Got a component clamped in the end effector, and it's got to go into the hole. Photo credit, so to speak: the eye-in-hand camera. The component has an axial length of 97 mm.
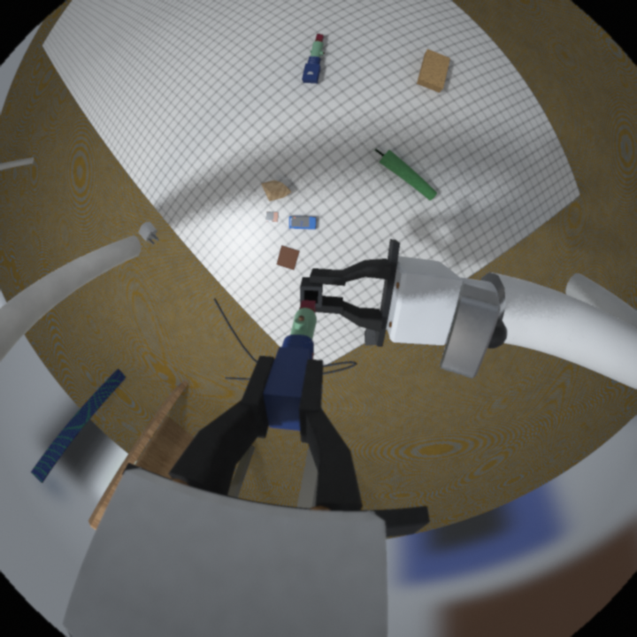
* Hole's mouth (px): (311, 297)
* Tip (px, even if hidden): (308, 306)
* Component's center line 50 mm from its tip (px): (299, 346)
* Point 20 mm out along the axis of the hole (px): (309, 307)
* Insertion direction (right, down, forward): [0.02, -0.46, 0.89]
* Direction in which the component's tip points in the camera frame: [0.07, -0.48, 0.87]
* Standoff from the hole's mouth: 20.2 mm
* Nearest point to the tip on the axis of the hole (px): (309, 308)
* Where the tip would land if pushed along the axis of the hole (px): (309, 295)
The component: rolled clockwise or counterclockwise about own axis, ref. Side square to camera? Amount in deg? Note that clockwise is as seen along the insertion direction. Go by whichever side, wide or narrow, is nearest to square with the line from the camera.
Counterclockwise, 11.9°
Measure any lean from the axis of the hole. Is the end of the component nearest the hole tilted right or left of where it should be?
right
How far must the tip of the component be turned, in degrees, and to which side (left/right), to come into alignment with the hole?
2.6 degrees, left
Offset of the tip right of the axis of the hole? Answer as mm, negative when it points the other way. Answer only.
-1.1
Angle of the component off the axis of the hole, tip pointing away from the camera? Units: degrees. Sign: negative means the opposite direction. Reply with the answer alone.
-1.7
